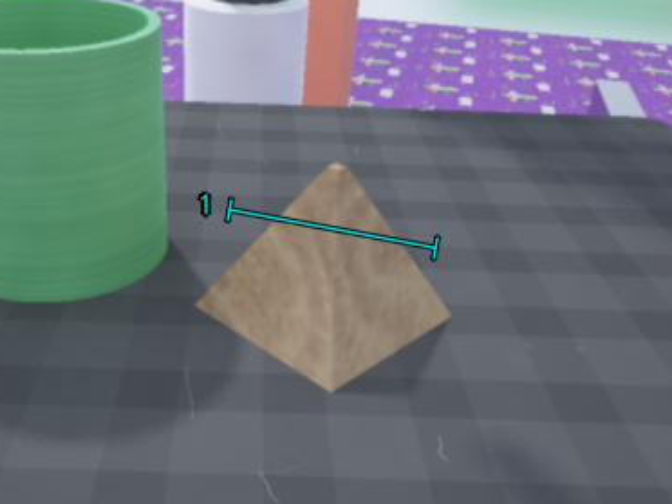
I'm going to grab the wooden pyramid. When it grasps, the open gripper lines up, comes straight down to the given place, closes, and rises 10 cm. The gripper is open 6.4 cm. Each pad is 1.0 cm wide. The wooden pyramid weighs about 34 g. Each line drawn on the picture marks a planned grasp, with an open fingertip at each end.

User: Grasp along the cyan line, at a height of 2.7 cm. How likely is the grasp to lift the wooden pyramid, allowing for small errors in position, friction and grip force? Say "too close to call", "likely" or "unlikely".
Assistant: unlikely
